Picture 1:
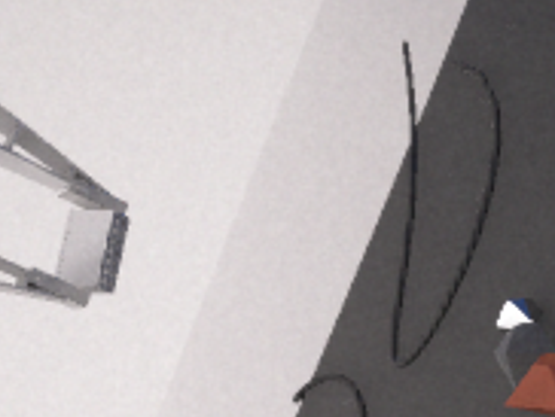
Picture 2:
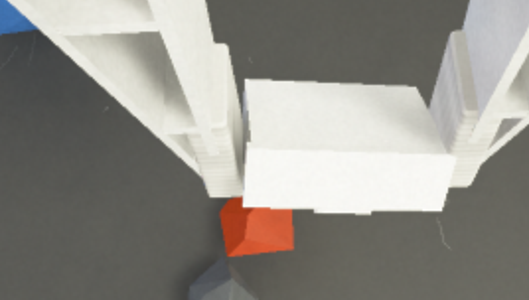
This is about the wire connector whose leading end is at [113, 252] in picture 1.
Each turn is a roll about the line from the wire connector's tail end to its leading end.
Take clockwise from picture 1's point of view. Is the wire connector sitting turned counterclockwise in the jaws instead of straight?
yes
